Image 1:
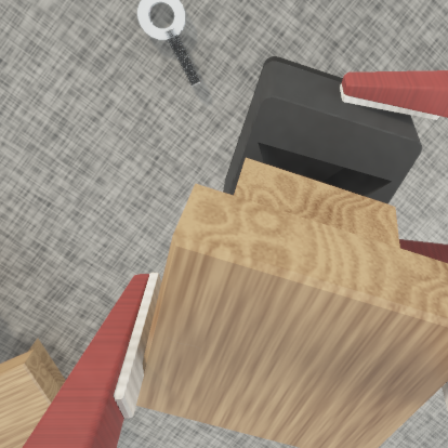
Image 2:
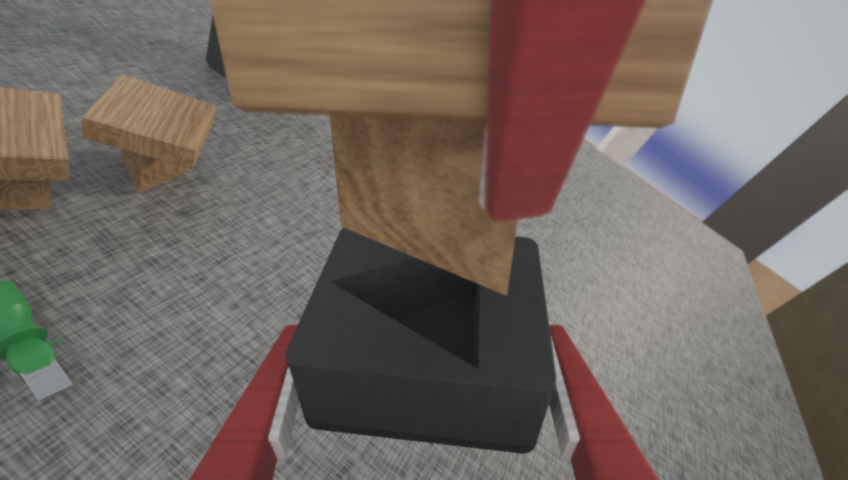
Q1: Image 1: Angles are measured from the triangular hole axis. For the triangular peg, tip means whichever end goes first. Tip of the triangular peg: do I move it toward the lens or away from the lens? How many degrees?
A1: Toward the lens, 2°
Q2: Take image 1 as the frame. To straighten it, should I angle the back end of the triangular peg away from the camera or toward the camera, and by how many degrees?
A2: Away from the camera, 2 degrees
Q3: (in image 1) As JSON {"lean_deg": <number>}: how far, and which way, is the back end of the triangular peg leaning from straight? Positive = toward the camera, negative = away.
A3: {"lean_deg": 2}
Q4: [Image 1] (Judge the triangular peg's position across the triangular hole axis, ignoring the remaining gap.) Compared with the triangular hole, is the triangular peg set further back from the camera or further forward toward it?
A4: Further forward
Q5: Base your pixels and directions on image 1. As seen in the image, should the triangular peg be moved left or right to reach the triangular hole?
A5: Right
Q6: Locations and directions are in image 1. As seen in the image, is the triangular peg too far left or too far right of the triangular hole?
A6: Too far left
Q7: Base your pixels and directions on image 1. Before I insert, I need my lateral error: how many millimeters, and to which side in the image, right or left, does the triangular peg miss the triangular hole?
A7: 1.9 mm, left
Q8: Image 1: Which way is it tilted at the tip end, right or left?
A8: right
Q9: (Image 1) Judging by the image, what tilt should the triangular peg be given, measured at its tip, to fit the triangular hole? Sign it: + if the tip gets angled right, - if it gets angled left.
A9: -5°
